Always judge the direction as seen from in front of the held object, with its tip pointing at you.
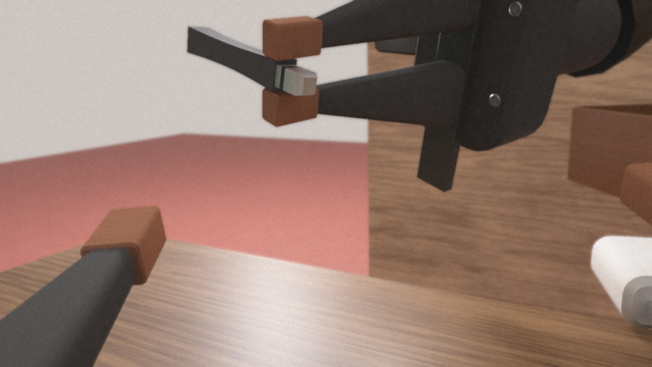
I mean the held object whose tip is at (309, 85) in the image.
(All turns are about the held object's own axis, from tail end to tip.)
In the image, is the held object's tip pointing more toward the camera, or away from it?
toward
